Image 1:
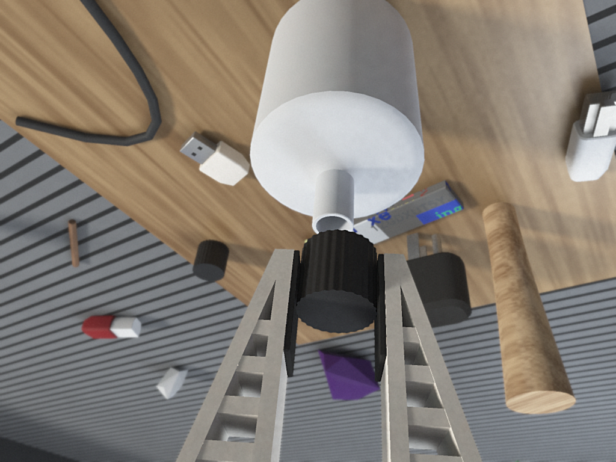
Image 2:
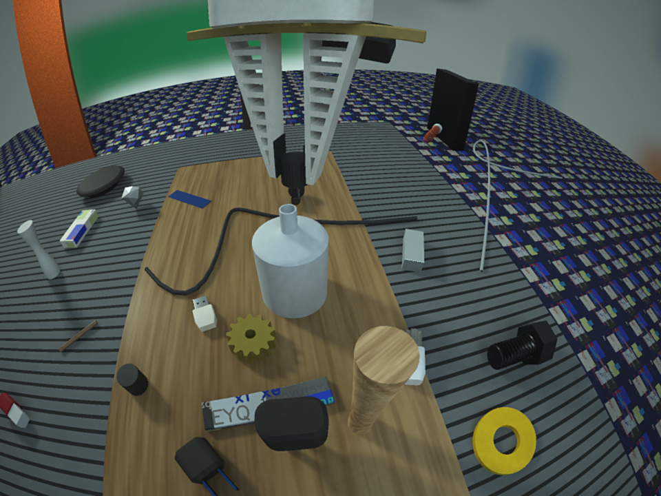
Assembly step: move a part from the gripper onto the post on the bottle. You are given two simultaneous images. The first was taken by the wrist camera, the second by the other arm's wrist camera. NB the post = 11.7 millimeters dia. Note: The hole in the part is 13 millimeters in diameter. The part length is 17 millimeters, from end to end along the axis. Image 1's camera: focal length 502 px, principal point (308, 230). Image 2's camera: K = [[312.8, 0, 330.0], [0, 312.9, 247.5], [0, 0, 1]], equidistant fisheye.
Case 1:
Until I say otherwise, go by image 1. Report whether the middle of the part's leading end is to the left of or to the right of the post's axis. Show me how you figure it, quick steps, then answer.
Leading end at (339, 253), post at (332, 226)
Gap along the axis ≈ 16.1 mm
Pushed straight on, it lands at (341, 205)
Its miss has a component of 7.4 px right
Scale that way ≈ 3.65 px/mm
Offset = 7.4 / 3.65 = 2.0 mm
So: Right
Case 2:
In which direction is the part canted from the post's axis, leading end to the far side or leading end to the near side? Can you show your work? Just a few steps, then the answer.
If it were straight, the part would be seen about 54° from end-on
It's seen about 52° from end-on
Its rear end leans 54 - 52 = 2° to the near side, so its leading end points to the far side
So: Far side
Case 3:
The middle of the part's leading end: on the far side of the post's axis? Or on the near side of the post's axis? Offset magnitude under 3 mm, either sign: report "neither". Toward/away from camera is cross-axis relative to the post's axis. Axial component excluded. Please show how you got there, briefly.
Image 1: leading end at (339, 253), post at (332, 226)
Image 2: leading end at (295, 181), post at (287, 208)
Let g be the gap along the axis, d the offset away from image 1's camera, and s the offset to the right in image 1
s ≈ 2.0 mm
In image 1 it looks 6.6 mm out along the axis: 0.78 g + 0.63 d - 0.01 s = 6.6
In image 2 it looks 17.3 mm out along the axis: 0.82 g - 0.51 d - 0.28 s = 17.3
Solving: g = 16.0 mm, d = -9.3 mm
So: Near side
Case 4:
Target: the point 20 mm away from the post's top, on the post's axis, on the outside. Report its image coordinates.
(329, 287)
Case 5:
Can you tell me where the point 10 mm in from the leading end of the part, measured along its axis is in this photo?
(337, 287)
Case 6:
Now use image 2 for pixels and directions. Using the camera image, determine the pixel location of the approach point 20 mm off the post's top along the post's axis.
(286, 182)
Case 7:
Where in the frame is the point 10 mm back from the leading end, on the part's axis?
(295, 167)
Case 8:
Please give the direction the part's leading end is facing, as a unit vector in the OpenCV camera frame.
[-0.02, 0.76, 0.65]
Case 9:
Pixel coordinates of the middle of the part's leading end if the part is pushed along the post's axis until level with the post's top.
(296, 201)
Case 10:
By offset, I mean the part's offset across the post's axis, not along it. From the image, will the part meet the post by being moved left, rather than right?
Yes
